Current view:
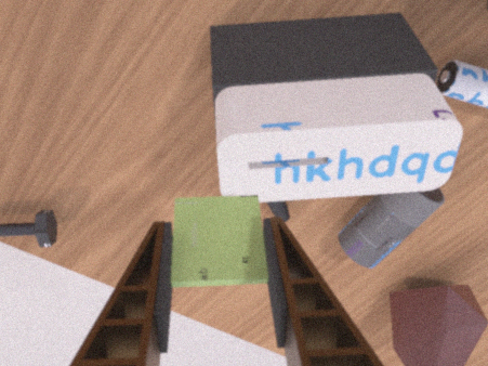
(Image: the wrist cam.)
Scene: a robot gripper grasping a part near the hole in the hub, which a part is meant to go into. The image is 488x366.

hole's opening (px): (288, 163)
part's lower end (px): (216, 198)
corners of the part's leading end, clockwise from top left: (174, 197), (258, 194), (257, 199), (175, 203)
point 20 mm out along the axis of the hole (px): (297, 206)
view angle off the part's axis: 40.7°
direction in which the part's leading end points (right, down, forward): [-0.05, -0.70, 0.71]
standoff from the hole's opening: 13.4 mm
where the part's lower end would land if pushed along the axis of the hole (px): (215, 170)
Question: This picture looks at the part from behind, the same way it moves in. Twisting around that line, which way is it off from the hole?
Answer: Clockwise.
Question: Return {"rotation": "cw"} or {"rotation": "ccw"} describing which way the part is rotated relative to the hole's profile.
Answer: {"rotation": "cw"}
